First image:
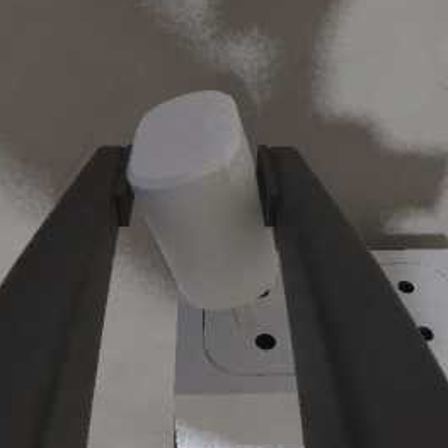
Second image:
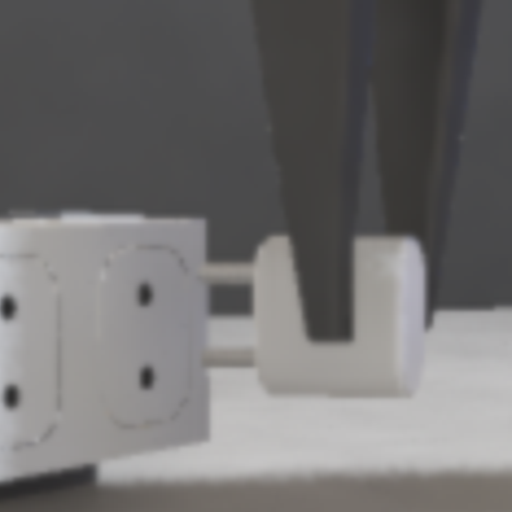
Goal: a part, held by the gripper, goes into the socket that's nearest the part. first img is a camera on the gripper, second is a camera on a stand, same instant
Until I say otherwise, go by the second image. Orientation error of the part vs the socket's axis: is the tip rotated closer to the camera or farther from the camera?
Closer
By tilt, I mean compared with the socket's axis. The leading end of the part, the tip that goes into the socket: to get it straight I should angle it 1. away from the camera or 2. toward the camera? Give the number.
1
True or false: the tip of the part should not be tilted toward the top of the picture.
False
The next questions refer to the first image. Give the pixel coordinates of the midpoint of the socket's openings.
(262, 315)
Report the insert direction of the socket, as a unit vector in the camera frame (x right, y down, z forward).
[0.01, 0.80, 0.60]
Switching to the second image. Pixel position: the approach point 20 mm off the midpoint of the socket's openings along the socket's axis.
(215, 340)
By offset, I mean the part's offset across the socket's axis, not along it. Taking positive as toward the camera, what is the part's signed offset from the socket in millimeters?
-5.4 mm
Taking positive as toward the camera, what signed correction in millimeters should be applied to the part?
+5.4 mm
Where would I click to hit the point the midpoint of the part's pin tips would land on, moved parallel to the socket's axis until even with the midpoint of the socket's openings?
(161, 313)
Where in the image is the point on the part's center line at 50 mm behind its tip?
(413, 319)
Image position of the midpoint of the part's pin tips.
(202, 315)
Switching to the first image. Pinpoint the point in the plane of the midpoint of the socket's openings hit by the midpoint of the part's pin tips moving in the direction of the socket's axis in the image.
(242, 328)
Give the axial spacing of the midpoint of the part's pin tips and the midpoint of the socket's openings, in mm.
11.8 mm
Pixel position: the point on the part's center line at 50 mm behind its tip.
(181, 128)
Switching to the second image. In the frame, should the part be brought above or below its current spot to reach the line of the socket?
Below
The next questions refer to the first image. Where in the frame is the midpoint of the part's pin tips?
(245, 298)
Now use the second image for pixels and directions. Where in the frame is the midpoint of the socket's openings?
(145, 336)
